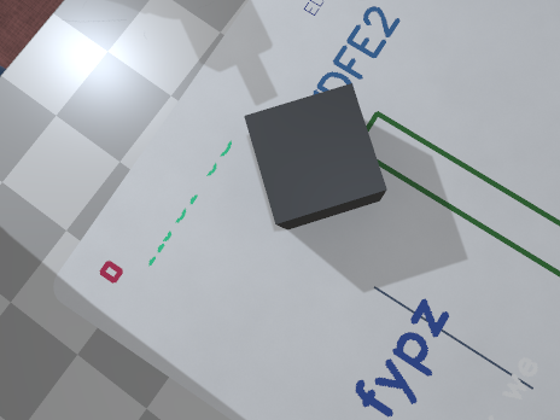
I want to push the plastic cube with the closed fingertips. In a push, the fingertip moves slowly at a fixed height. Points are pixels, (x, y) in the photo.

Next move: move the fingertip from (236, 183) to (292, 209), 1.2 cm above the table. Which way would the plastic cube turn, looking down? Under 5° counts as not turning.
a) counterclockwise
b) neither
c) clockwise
a
